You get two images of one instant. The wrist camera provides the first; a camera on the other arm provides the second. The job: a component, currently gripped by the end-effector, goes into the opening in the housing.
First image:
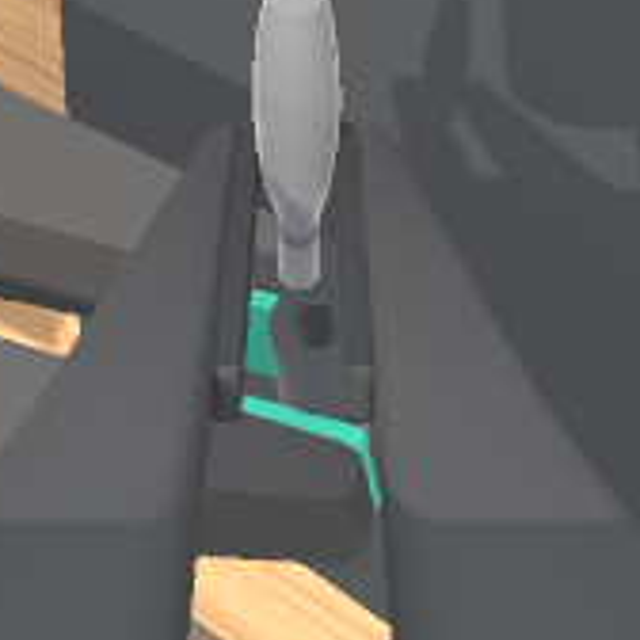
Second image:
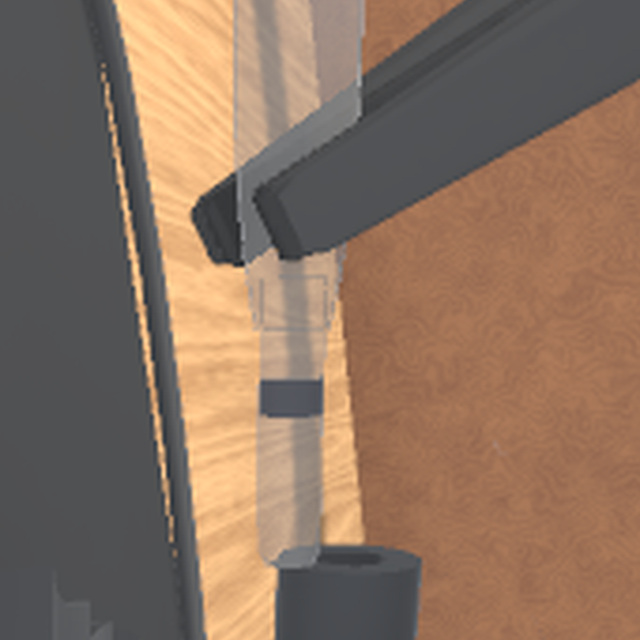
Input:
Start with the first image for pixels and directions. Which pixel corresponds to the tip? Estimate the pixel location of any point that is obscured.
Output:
(298,276)
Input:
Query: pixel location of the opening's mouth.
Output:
(316,325)
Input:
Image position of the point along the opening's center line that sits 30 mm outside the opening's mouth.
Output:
(299,164)
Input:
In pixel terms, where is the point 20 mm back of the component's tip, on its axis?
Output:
(297,172)
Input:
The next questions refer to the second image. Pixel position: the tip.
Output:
(288,564)
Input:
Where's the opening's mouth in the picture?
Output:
(349,558)
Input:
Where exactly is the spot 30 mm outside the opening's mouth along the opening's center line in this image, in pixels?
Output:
(378,53)
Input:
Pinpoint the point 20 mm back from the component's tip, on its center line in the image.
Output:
(294,232)
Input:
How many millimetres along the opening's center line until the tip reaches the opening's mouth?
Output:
0 mm
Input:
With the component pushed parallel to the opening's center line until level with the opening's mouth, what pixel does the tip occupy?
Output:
(288,567)
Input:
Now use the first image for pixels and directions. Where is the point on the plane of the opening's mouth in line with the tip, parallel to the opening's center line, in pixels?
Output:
(298,277)
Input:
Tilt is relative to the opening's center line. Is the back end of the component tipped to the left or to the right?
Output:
right
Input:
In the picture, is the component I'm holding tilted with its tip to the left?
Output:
Yes
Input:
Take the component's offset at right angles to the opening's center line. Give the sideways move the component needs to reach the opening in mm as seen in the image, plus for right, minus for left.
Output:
+1 mm
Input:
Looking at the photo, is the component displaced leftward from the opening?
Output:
Yes
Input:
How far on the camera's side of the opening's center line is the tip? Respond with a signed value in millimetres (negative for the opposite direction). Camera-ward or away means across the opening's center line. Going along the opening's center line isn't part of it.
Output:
-5
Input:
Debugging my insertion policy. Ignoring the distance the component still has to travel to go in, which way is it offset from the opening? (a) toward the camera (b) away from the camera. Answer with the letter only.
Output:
b
